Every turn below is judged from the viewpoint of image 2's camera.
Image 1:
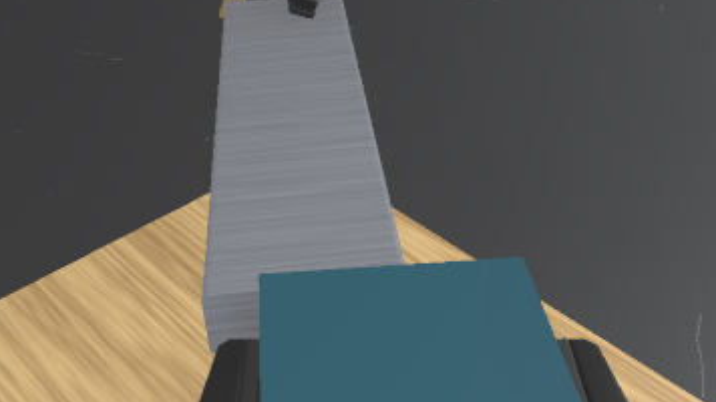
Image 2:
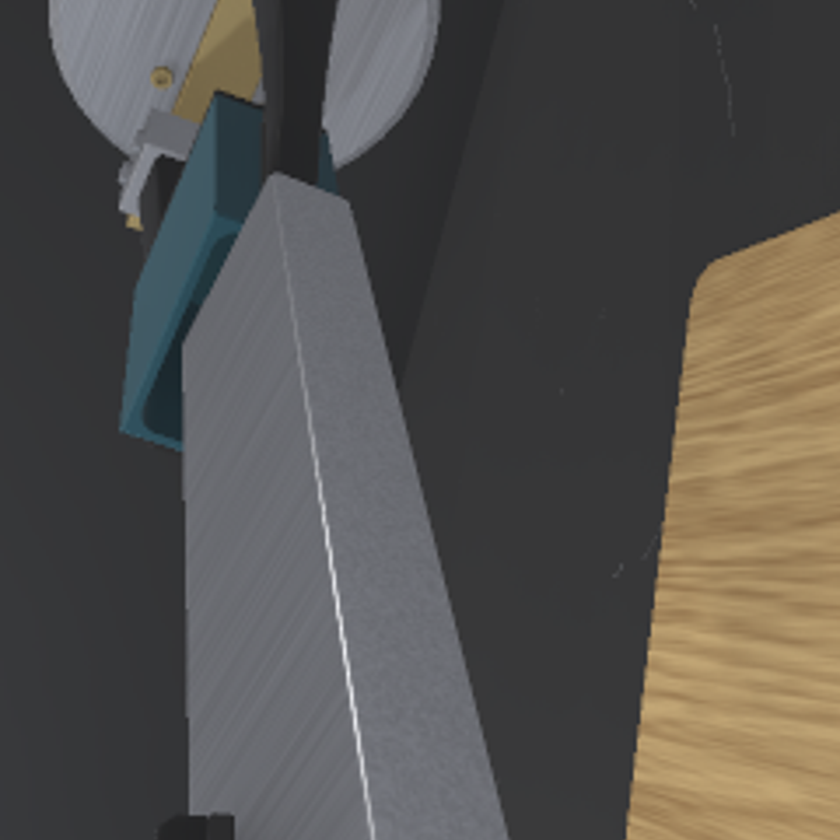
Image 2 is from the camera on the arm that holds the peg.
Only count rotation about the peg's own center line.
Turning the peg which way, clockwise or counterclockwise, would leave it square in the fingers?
counterclockwise
